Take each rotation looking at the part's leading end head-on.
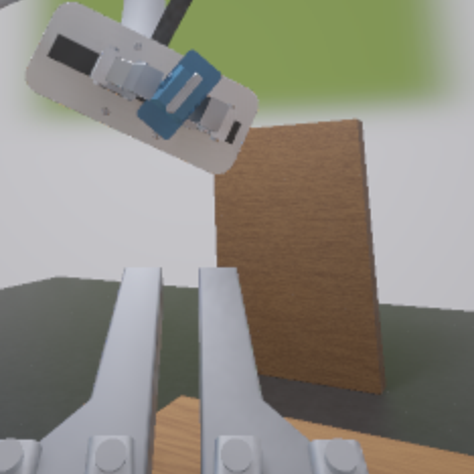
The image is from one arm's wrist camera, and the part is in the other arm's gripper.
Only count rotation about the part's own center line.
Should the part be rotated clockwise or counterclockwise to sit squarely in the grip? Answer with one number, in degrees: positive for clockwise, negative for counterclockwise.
-15

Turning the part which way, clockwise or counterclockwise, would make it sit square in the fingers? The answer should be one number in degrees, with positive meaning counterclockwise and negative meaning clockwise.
15
